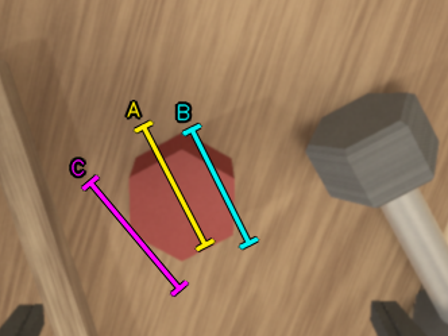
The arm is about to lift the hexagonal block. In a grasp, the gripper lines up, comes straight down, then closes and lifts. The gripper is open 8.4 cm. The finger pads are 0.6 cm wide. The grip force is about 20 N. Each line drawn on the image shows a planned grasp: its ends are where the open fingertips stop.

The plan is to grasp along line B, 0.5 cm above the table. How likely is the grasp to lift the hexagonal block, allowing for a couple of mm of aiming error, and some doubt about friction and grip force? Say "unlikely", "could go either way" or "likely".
unlikely
